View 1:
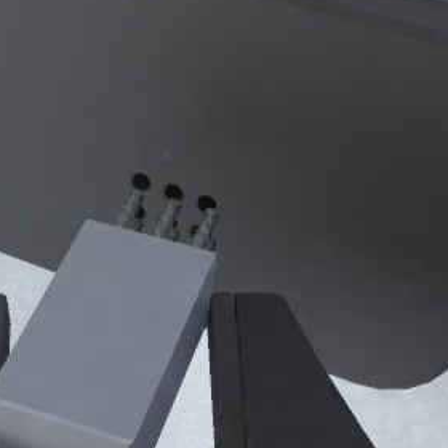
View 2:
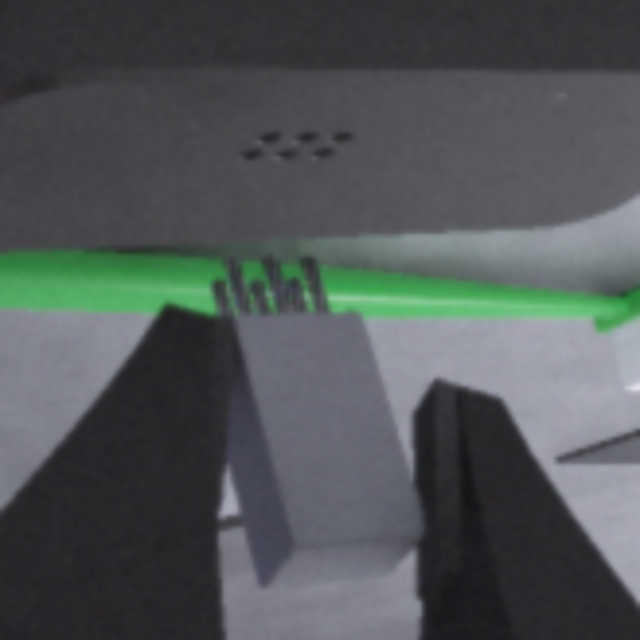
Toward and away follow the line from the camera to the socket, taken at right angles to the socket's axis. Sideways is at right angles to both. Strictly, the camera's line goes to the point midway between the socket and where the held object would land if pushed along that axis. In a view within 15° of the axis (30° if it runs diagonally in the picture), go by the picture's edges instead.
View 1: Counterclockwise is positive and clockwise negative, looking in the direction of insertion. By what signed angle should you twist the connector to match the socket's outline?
-3.2°
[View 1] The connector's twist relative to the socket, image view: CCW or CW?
CCW
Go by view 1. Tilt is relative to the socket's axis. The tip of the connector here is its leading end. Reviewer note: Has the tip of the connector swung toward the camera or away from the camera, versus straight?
The tip has swung 10.5° toward the camera.
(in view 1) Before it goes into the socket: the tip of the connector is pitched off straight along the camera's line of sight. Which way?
Toward the lens
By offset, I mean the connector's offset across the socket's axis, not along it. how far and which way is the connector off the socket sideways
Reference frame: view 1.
0.8 mm right
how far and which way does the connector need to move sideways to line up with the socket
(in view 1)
0.8 mm left
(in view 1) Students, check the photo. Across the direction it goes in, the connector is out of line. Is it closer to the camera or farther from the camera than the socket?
Closer
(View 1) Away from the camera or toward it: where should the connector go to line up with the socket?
Away from it
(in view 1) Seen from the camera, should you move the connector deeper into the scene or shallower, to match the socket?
Deeper
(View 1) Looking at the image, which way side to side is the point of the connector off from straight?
Left
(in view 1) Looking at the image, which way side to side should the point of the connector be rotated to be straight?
Right
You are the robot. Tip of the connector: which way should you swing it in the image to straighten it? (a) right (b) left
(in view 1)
a
